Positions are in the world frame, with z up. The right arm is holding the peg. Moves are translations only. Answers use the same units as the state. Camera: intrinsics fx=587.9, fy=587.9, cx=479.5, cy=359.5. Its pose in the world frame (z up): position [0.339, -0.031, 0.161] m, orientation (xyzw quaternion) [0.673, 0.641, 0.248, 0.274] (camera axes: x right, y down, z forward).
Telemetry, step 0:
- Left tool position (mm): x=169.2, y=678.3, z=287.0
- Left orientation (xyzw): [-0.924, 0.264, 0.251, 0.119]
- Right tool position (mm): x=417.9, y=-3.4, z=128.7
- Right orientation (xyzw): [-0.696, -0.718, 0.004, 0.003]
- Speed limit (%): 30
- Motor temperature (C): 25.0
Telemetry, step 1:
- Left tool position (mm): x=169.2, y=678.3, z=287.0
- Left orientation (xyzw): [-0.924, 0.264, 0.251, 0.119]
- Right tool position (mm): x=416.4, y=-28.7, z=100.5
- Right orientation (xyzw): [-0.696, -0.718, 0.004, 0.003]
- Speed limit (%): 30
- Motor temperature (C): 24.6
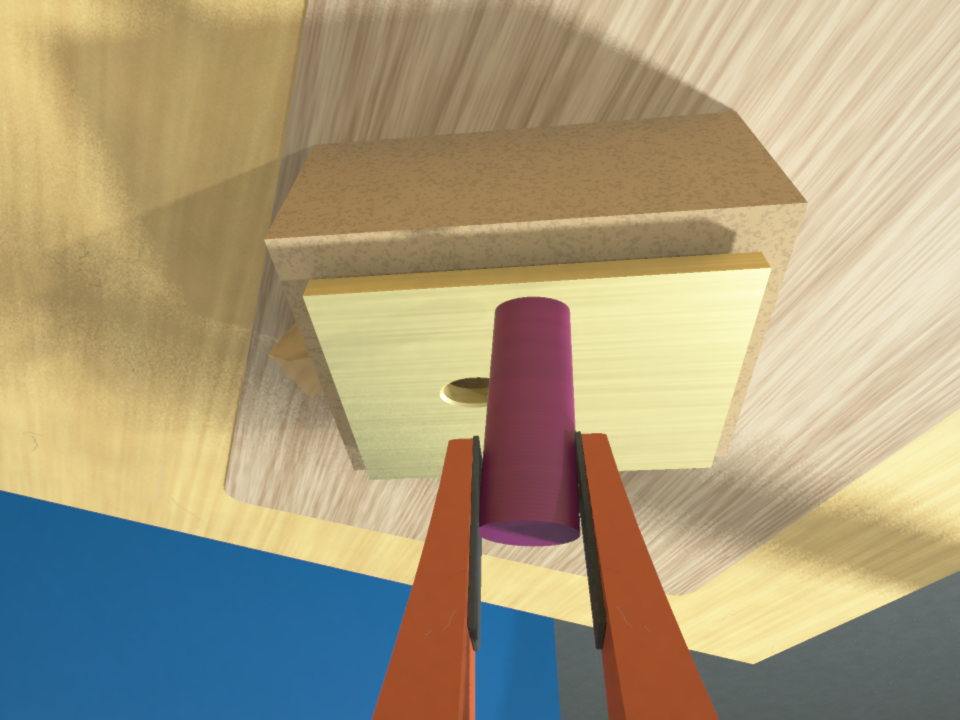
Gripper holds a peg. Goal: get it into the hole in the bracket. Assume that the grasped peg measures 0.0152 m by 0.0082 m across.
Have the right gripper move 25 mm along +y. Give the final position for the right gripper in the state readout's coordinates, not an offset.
x=416.4, y=-3.7, z=100.5

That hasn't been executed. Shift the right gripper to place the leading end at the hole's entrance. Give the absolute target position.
x=448.4, y=-42.3, z=92.2
